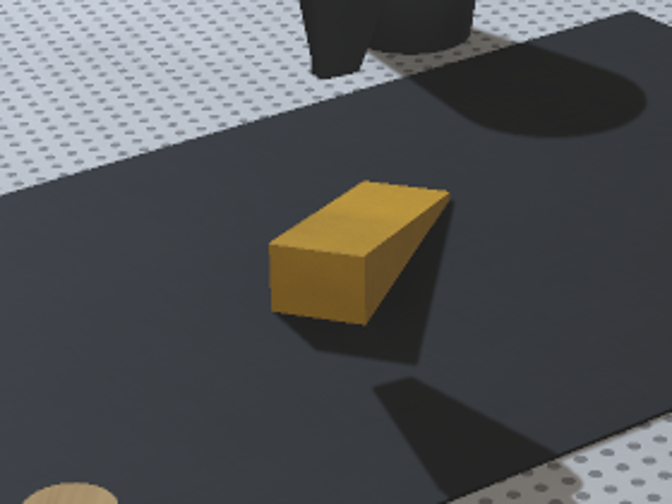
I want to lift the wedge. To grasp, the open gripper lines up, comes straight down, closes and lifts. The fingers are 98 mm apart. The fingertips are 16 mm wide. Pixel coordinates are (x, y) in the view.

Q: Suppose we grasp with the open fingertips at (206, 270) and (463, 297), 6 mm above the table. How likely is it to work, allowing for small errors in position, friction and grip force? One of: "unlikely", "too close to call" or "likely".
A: likely
